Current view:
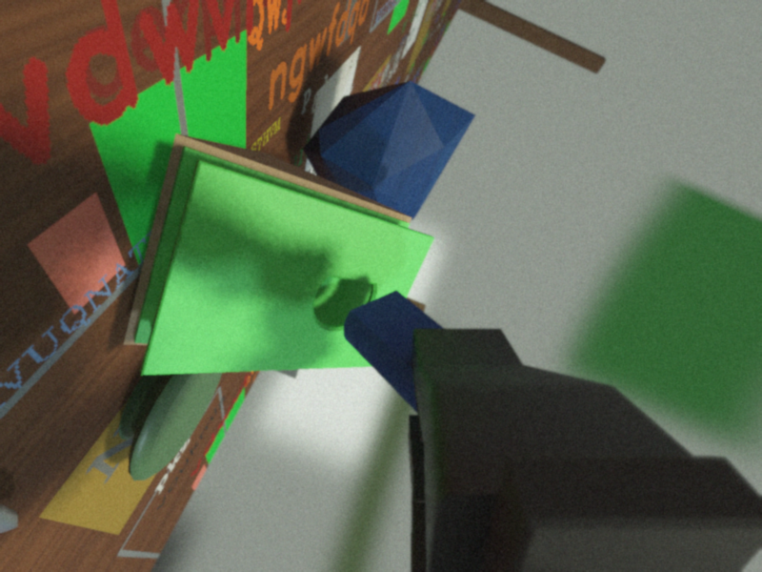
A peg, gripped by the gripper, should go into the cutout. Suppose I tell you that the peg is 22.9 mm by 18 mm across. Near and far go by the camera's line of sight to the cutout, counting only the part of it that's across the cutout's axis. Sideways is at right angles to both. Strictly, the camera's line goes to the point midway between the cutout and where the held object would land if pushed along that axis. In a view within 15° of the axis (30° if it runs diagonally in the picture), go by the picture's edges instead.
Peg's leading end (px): (372, 315)
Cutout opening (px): (346, 299)
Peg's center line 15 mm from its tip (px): (403, 343)
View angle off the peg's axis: 58.5 degrees
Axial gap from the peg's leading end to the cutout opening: 11.2 mm
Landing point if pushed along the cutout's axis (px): (354, 298)
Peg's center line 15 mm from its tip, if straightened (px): (400, 341)

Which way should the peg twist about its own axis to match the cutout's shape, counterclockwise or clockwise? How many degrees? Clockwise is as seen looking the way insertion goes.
Clockwise, 25.0 degrees

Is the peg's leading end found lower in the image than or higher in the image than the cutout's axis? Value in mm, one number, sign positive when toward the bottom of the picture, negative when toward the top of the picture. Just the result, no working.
-2.0

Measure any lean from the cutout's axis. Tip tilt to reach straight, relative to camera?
10.1° away from the camera.

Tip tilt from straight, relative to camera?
10.1° toward the camera.

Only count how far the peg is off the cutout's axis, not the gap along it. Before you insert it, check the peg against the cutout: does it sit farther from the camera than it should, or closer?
Farther
